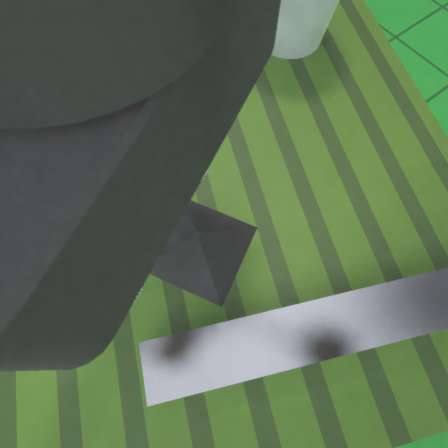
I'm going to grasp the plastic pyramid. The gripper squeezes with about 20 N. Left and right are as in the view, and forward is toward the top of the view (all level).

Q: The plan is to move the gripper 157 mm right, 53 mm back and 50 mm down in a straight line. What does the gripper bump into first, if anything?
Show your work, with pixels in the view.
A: Path of the gripper's tip: (164, 227) to (443, 343)
Height above the table: 33 mm to -17 mm
After 42 mm, a finger hits the solid steel bar at (221, 322).
Answer: The solid steel bar
